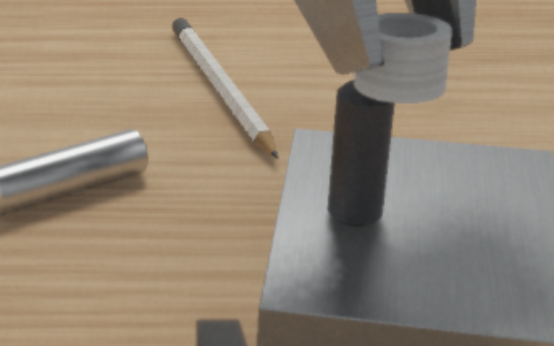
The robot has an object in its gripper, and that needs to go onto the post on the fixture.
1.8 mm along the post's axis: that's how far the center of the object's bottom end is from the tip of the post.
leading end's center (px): (399, 86)
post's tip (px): (366, 87)
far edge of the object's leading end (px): (400, 70)
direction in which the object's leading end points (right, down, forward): [0.02, 0.91, 0.41]
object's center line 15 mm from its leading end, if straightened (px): (405, 32)
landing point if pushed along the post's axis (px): (398, 93)
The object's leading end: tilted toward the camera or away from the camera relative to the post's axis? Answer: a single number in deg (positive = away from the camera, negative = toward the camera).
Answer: -2
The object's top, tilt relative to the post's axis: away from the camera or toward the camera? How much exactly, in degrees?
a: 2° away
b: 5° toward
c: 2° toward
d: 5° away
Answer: a
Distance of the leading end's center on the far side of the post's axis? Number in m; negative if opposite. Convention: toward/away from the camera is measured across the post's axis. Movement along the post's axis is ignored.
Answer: -0.0015
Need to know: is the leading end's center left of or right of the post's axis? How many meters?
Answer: right, 0.0084 m
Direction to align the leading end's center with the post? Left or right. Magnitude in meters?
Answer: left, 0.0084 m
